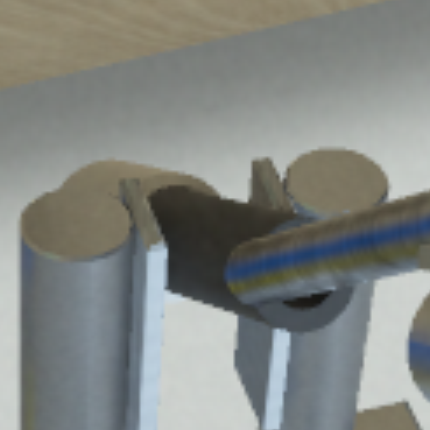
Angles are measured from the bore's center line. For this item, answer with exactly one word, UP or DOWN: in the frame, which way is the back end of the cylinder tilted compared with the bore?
UP
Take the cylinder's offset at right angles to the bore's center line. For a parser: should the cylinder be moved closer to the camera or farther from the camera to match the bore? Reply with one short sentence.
It should be moved farther from the camera.
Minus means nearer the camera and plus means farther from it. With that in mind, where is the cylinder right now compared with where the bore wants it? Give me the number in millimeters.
-4.9 mm
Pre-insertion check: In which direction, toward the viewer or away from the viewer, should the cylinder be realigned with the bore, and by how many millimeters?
Away from the viewer, 4.9 mm
